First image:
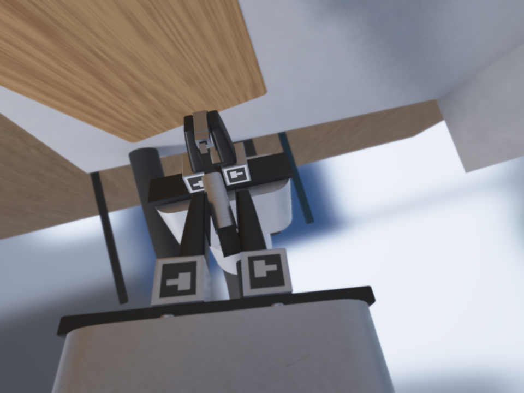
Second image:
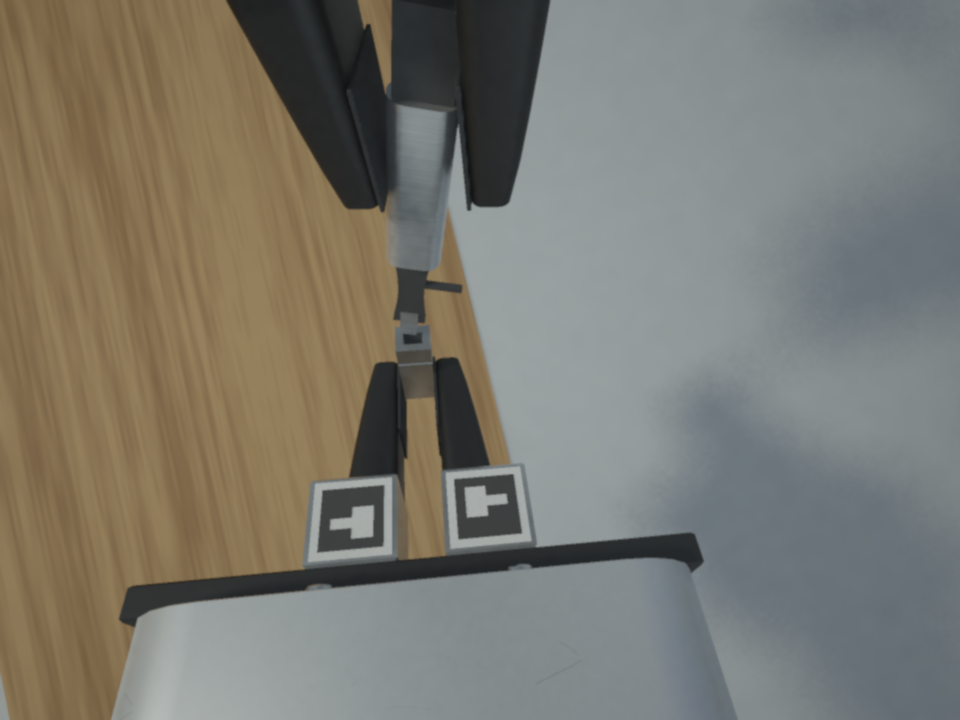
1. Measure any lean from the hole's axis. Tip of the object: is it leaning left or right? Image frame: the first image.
Left.
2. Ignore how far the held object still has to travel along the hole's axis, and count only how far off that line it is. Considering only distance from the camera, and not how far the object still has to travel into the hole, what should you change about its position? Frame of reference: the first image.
Move it farther from the camera
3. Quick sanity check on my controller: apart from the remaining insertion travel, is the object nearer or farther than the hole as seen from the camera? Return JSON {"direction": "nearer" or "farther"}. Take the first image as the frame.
{"direction": "nearer"}
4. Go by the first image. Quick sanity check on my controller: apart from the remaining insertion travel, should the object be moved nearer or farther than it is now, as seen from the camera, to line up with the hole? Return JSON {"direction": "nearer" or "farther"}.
{"direction": "farther"}
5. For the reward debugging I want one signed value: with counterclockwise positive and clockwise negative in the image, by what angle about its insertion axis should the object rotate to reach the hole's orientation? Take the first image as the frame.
8°
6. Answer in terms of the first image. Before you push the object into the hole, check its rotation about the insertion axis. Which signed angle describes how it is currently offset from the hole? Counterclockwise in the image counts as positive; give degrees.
-8°
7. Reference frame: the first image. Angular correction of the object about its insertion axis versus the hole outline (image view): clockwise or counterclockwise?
counterclockwise
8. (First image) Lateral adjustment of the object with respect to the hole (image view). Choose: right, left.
Right
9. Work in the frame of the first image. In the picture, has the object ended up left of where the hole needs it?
Yes
